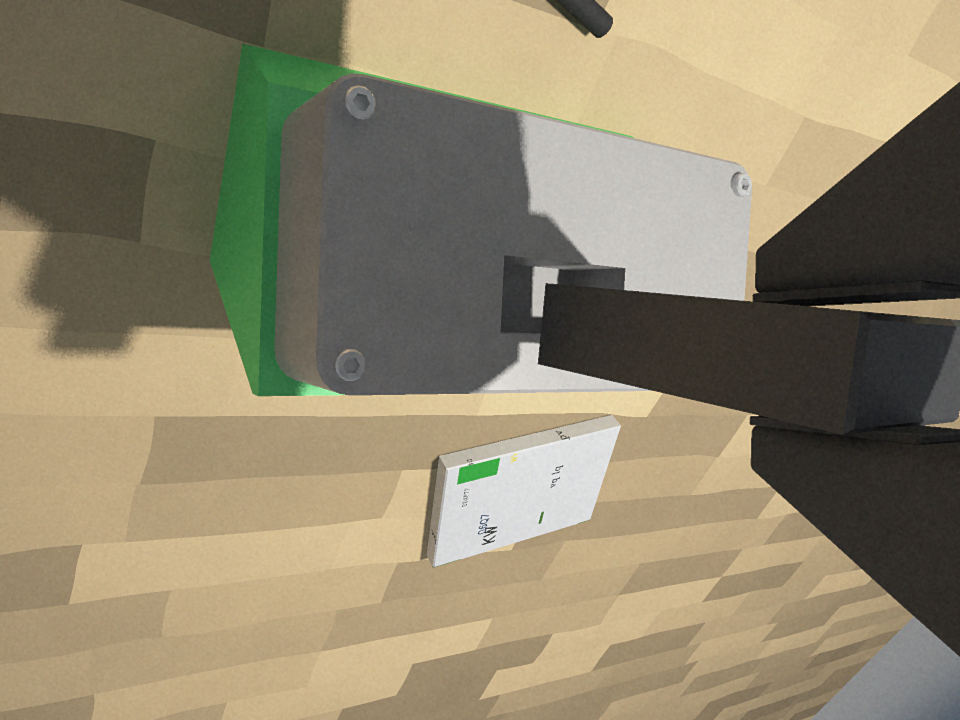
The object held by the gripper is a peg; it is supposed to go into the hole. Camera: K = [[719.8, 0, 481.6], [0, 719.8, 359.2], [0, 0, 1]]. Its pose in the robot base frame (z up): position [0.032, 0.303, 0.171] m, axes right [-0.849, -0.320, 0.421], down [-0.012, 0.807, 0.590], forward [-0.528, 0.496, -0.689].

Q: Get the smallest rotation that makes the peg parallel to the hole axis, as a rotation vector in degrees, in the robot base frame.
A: [4, 4, 2]
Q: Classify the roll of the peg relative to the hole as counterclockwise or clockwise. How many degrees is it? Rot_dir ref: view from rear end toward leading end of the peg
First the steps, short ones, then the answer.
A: Across its leading end, its midline runs from x=596, y=359 to x=603, y=292
Matched to the hole, that would run from x=596, y=359 to x=603, y=292
So it's rolled about 0°
=> 0°
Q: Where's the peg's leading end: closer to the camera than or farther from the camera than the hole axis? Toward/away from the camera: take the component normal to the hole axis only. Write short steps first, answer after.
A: Leading end at x=600, y=326, hole at x=566, y=299
Gap along the axis ≈ 13.4 mm
Pushed straight in, it lands at x=556, y=323
Its miss has a component of 8.8 px closer to the camera
Scale that way ≈ 3.83 px/mm
Offset = 8.8 / 3.83 = 2.3 mm
=> closer
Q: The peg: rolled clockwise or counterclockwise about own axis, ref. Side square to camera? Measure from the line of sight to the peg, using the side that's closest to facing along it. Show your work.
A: Across its leading end, its midline runs from x=596, y=359 to x=603, y=292
Square to the camera, that would run from x=594, y=359 to x=605, y=292
So it's rolled about 4° counterclockwise
=> counterclockwise
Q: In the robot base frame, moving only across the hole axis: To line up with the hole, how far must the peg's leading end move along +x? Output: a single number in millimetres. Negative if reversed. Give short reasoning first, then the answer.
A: Move down in the image ≈ -5.2 mm, along [-0.03, 0.85, 0.53]
Move farther from the camera ≈ 2.3 mm, along [-1.00, -0.02, -0.01]
x: -5.2 × -0.03 + 2.3 × -1.0 = -2.1 mm
=> -2.1
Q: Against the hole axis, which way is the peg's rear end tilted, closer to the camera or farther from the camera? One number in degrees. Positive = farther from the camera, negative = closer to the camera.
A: 4
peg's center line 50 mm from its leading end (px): x=865, y=365
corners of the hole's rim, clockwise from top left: x=504, y=255, x=625, y=268, x=621, y=338, x=500, y=333
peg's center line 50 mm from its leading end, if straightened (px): x=853, y=338
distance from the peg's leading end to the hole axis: 5.6 mm
